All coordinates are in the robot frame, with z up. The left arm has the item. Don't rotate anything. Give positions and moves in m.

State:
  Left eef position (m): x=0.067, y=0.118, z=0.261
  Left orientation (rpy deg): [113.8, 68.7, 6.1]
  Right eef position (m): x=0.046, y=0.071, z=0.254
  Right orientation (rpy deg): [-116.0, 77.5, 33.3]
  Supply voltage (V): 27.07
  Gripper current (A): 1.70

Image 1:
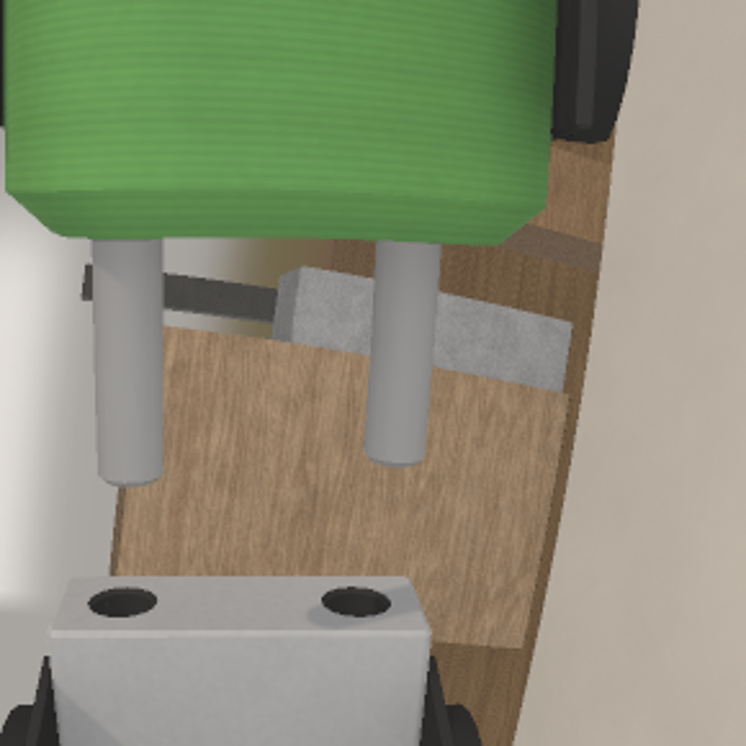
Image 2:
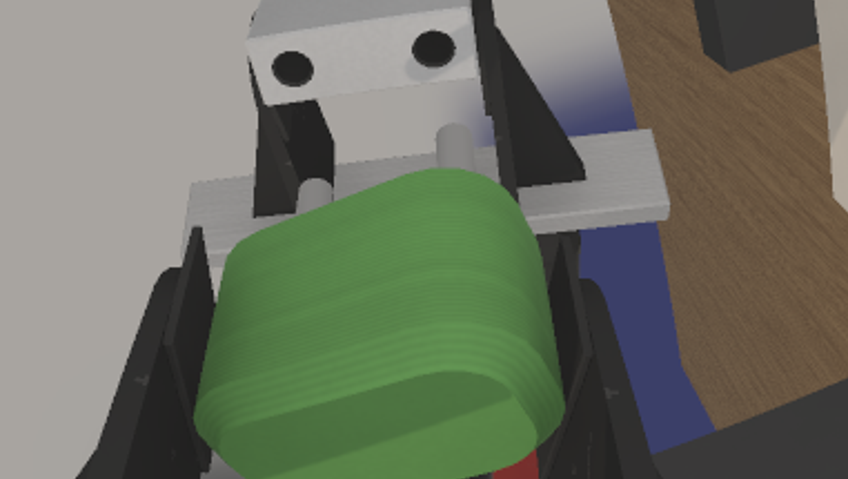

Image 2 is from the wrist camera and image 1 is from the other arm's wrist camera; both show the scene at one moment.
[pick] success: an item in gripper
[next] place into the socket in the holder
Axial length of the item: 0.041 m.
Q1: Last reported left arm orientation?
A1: [113.8, 68.7, 6.1]
